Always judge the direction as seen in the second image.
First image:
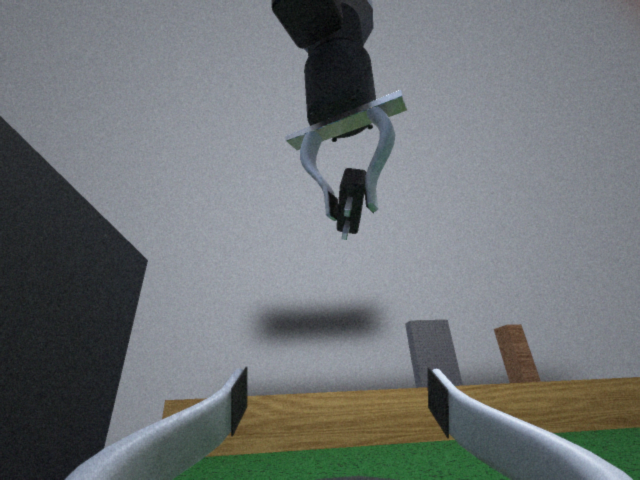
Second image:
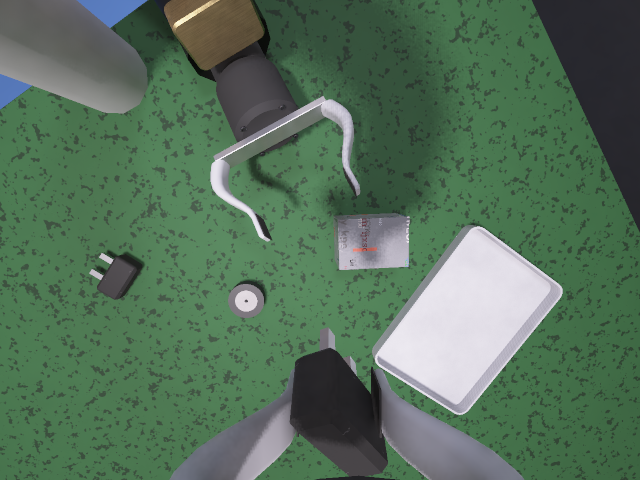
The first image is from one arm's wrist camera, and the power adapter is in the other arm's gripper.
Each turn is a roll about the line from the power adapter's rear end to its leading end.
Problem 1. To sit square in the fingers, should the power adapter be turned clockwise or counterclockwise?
Clockwise

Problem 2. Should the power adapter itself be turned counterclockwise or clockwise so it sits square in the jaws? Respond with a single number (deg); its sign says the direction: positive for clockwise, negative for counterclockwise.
27
